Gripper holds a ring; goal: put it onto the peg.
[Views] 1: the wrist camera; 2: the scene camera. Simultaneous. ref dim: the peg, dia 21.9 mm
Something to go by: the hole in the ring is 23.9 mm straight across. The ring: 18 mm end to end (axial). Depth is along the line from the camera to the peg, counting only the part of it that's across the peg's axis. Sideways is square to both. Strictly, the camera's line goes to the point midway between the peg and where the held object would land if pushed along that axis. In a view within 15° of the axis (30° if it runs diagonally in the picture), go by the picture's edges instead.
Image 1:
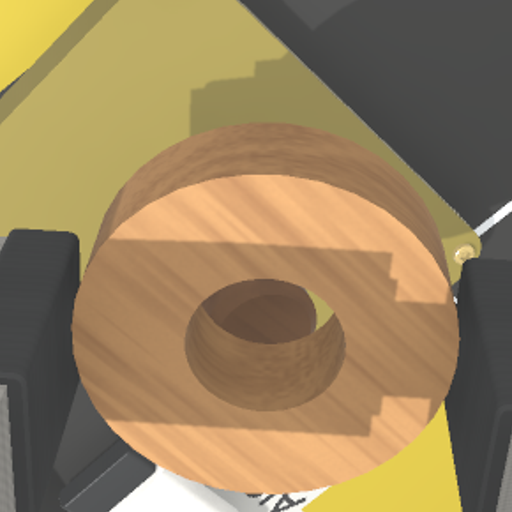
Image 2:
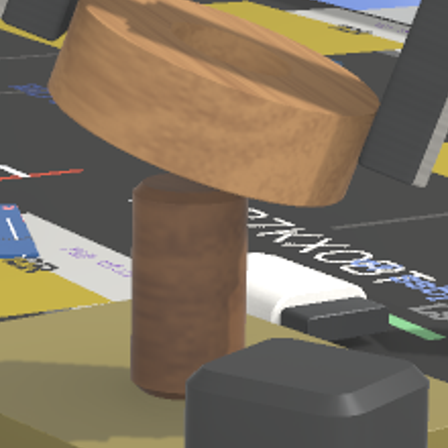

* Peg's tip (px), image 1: (263, 336)
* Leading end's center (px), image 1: (269, 283)
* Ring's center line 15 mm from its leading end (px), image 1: (265, 336)
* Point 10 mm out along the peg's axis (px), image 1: (280, 369)
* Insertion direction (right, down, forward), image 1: [-0.32, -0.48, 0.82]
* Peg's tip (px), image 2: (190, 182)
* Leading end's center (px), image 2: (197, 138)
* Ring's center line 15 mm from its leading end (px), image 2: (226, 63)
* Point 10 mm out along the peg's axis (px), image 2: (191, 130)
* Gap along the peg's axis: 12.6 mm
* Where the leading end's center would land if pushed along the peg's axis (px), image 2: (196, 206)
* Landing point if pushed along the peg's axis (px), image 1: (246, 244)
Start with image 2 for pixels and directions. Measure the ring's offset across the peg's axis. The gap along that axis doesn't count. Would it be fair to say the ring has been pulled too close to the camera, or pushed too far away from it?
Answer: pulled
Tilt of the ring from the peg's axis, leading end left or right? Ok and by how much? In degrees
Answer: Left, 19°
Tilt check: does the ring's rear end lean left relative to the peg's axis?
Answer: No
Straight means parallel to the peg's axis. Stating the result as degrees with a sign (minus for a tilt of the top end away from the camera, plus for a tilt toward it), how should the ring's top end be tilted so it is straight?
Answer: -4°
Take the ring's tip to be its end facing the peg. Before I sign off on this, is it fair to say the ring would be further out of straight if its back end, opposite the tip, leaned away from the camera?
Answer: No
